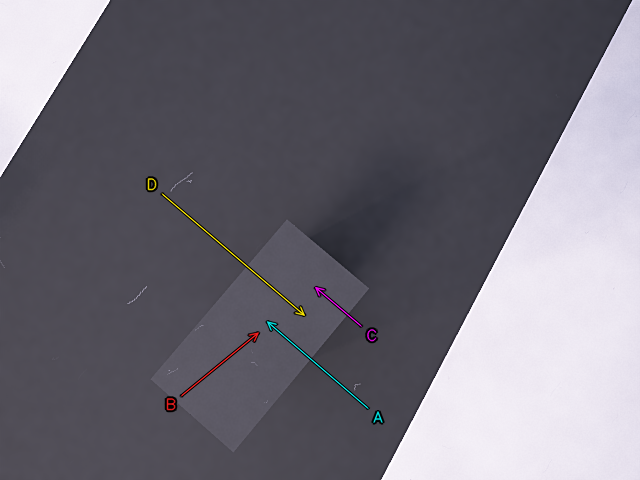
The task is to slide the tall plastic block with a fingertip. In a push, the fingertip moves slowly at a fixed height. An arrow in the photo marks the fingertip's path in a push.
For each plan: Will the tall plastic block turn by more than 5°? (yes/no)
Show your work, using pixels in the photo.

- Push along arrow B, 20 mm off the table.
Center of mass: (276, 318)
Path: (181, 395) to (257, 333)
The line of the push goes through the center of mass.
That leaves almost no lever to turn it.
Answer: no
